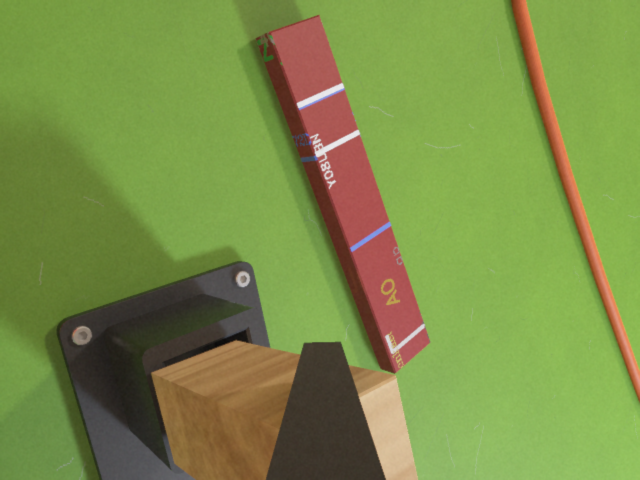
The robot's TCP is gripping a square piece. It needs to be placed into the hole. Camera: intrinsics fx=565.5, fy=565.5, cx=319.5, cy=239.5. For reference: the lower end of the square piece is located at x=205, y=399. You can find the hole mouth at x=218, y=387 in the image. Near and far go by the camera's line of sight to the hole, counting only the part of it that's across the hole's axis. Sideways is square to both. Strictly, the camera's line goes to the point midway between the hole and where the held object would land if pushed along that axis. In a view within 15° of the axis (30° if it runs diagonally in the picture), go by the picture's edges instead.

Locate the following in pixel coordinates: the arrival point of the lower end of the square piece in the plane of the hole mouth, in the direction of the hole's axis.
x=201, y=396
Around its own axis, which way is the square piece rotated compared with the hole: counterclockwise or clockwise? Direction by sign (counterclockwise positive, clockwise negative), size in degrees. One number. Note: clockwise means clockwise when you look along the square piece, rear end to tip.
-2
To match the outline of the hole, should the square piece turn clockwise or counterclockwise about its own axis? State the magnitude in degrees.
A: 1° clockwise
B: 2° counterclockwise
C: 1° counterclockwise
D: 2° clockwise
B
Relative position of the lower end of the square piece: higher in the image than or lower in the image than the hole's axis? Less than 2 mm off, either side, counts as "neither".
Lower
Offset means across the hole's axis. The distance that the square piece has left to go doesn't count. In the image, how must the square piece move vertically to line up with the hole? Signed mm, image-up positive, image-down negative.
+4 mm
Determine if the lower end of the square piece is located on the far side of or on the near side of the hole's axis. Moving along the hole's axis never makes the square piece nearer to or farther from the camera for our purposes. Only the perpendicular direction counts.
Near side
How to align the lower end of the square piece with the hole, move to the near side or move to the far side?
Far side
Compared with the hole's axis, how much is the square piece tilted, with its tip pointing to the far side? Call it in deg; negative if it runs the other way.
4
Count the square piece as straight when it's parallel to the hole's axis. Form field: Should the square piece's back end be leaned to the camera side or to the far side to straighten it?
The back end should be leaned 4° to the far side.
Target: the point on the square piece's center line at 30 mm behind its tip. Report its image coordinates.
x=261, y=424
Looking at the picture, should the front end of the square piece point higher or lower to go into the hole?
higher
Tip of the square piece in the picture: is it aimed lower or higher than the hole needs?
lower
